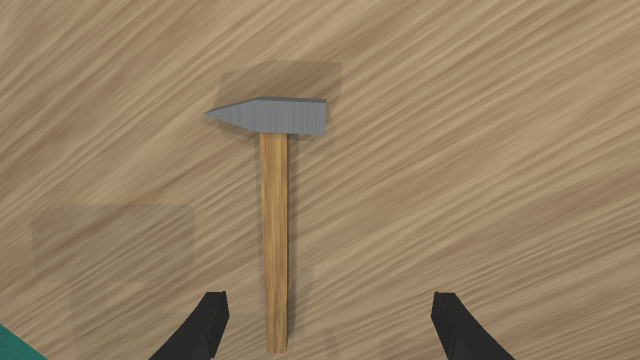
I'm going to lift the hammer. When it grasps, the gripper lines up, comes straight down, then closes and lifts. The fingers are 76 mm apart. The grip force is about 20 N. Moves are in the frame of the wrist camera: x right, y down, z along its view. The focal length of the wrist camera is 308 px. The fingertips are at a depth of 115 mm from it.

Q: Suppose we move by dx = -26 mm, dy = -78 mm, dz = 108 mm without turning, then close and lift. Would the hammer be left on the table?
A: No

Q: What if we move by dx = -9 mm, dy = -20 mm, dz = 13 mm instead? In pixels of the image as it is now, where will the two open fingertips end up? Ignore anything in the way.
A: (214, 243) and (397, 242)

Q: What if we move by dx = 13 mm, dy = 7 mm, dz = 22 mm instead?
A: (270, 300) and (442, 301)

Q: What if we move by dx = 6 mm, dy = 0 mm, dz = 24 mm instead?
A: (257, 281) and (426, 281)

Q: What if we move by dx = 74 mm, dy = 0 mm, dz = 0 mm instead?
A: (424, 303) and (631, 304)

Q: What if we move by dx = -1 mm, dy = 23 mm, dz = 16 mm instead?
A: (236, 342) and (415, 343)

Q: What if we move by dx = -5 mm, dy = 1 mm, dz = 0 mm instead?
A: (214, 306) and (418, 306)
